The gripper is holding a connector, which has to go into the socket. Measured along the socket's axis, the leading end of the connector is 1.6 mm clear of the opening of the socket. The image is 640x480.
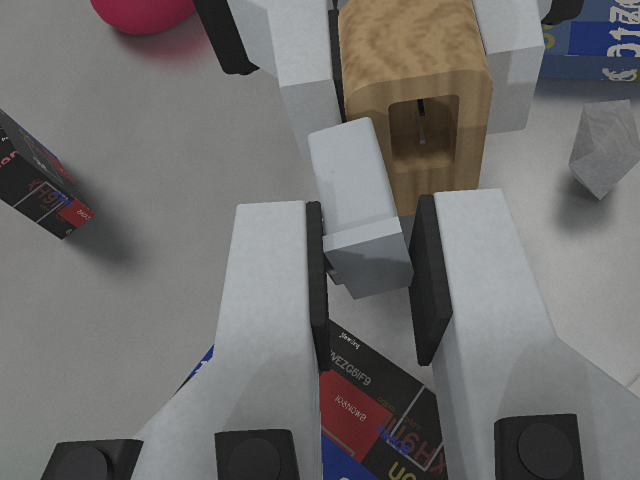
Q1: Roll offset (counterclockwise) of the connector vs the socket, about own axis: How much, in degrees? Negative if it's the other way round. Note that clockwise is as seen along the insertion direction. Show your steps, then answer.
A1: Across its leading end, its midline runs from (320, 164) to (379, 147)
Matched to the socket, that would run from (320, 162) to (380, 149)
So it's rolled about 6° counterclockwise
Answer: 6
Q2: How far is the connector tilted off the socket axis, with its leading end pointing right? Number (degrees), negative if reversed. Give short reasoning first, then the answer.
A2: Leading end at (349, 156)
10 mm back along its center line: (363, 217)
If it were straight, that would be at (355, 217)
The difference has a component of 8.3 px right
At about 7.68 px/mm, that's 8.3 / 7.68 = 1.1 mm
Its rear end leans asin(1.1 / 10) = 6° that way, so its leading end points left
Answer: -6
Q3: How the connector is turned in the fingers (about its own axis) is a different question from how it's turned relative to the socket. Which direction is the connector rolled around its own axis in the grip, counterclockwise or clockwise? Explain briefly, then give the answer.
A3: Across its leading end, its midline runs from (320, 164) to (379, 147)
Square in the fingers, that would run from (319, 160) to (380, 151)
So it's rolled about 12° counterclockwise
Answer: counterclockwise
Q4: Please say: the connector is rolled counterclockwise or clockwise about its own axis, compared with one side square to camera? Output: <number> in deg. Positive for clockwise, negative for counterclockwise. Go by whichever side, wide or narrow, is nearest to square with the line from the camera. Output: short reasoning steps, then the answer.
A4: Across its leading end, its midline runs from (320, 164) to (379, 147)
Square to the camera, that would run from (320, 163) to (379, 149)
So it's rolled about 5° counterclockwise
Answer: -5
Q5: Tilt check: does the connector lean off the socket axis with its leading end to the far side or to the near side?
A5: near side
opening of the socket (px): (423, 137)
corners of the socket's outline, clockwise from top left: (387, 103), (460, 93), (454, 165), (393, 173)
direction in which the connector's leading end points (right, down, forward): [-0.15, -0.87, 0.46]
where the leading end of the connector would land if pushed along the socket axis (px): (349, 146)
